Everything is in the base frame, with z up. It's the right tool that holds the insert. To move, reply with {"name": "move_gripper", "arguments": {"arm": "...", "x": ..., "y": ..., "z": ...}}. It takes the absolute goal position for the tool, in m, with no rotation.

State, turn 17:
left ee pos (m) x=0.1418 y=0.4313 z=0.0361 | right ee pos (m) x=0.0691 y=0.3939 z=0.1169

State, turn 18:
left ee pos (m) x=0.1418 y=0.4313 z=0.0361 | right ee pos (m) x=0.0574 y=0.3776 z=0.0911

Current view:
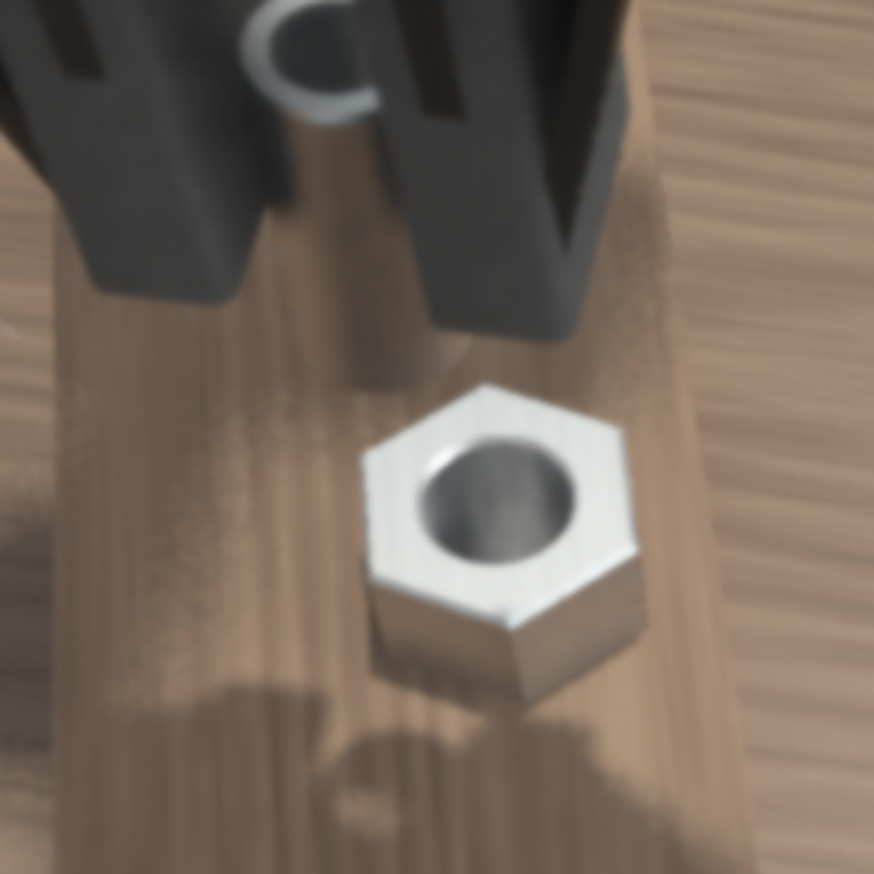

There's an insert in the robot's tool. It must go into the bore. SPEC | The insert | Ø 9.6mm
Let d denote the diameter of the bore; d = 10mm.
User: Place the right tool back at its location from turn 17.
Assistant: {"name": "move_gripper", "arguments": {"arm": "right", "x": 0.0691, "y": 0.3939, "z": 0.1169}}
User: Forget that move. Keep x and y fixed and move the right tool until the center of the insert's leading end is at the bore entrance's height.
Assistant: {"name": "move_gripper", "arguments": {"arm": "right", "x": 0.0574, "y": 0.3776, "z": 0.0624}}
